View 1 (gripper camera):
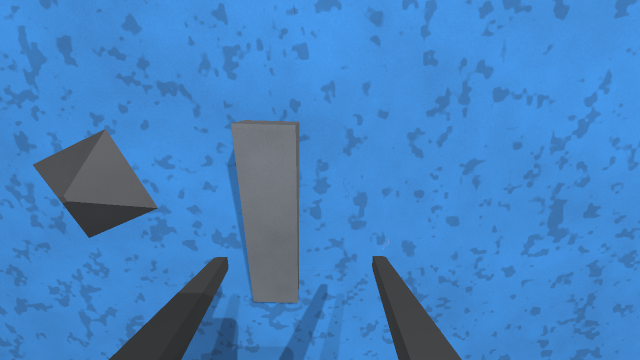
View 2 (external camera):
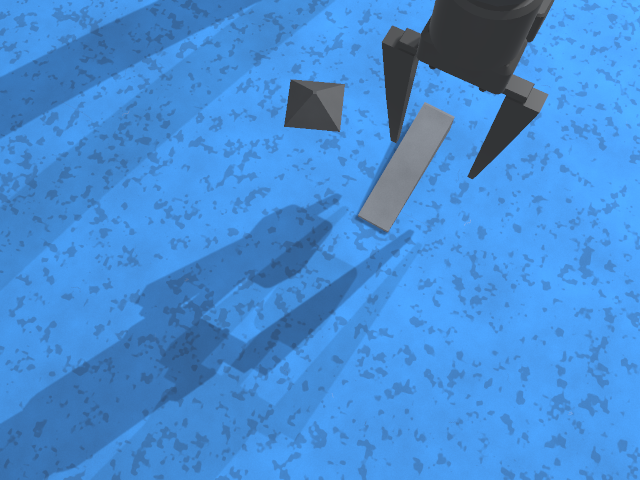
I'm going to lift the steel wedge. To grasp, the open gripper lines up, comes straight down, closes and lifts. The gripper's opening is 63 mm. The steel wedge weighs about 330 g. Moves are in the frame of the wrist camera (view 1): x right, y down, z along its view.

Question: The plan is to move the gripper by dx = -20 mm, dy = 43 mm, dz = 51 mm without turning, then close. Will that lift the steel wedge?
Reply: No.
